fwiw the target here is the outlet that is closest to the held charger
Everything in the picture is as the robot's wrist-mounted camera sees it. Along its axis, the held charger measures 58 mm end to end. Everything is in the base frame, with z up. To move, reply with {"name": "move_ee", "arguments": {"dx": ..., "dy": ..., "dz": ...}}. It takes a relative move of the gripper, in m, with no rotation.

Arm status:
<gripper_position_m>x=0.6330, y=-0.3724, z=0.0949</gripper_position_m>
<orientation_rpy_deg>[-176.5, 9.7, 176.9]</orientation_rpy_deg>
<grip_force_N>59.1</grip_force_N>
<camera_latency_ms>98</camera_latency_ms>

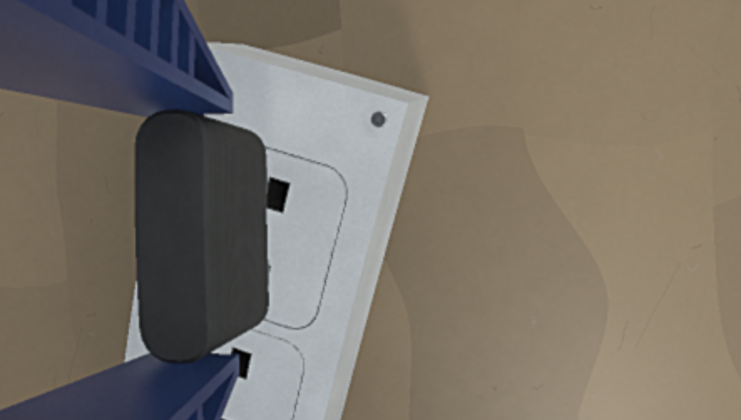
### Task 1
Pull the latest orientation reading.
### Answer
[-176.5, 9.7, 176.9]

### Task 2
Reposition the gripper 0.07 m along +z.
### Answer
{"name": "move_ee", "arguments": {"dx": 0.0000, "dy": 0.0000, "dz": 0.0700}}
